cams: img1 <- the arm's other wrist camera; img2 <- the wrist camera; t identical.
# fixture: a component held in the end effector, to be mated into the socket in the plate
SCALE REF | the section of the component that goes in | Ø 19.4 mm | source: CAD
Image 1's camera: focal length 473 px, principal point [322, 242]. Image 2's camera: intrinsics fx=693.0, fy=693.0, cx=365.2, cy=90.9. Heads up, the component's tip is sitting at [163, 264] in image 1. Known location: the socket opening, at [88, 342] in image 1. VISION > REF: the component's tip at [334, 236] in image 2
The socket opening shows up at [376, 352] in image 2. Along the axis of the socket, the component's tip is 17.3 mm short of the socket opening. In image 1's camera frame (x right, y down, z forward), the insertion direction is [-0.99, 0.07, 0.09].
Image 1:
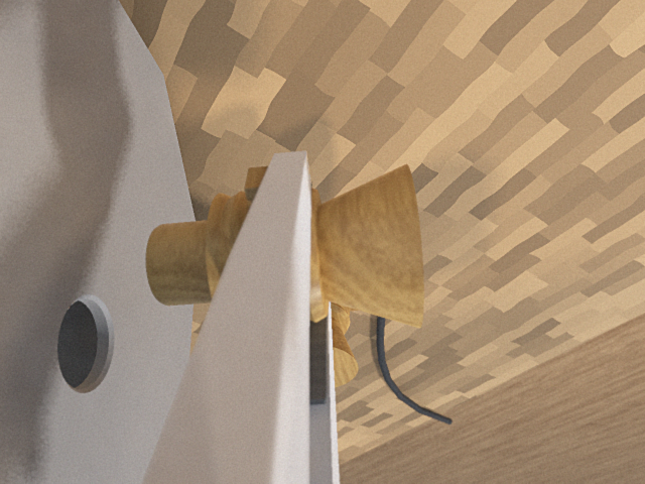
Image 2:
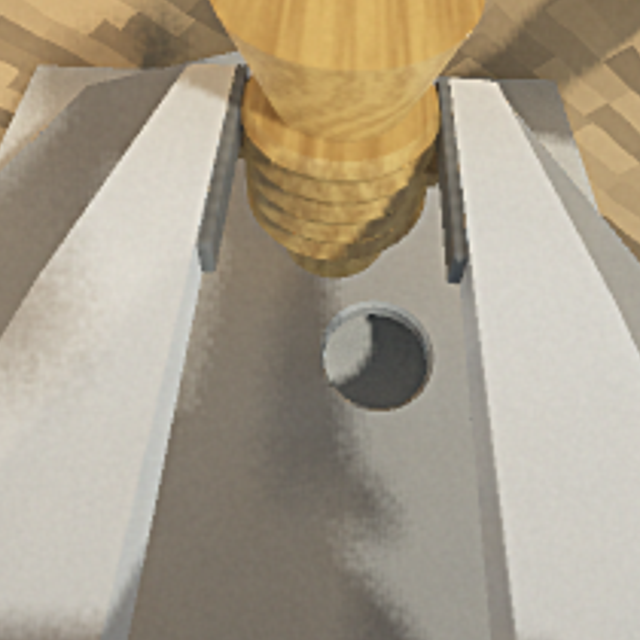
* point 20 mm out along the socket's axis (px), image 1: [172, 338]
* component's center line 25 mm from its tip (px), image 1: [267, 256]
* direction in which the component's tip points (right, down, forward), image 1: [-0.99, 0.08, 0.08]
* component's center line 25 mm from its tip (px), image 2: [339, 147]
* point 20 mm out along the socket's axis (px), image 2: [385, 299]
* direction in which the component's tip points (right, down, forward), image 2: [-0.06, 0.73, 0.68]
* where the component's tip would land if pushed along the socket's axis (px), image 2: [331, 284]
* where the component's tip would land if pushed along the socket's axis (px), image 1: [93, 269]
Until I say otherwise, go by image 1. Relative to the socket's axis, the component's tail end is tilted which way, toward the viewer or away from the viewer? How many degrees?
0°
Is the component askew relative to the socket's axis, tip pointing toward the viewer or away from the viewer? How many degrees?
0°
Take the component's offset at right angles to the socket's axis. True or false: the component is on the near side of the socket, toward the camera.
False
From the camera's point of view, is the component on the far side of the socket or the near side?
The far side
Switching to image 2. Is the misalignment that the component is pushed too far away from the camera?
Yes
